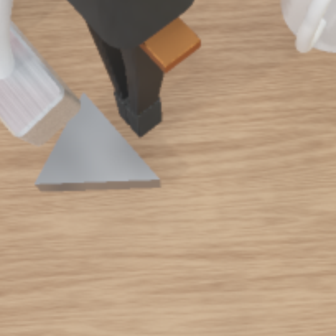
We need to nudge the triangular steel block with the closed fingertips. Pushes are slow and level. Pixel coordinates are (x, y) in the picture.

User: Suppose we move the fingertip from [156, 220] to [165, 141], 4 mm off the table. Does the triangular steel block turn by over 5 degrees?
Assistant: Yes.
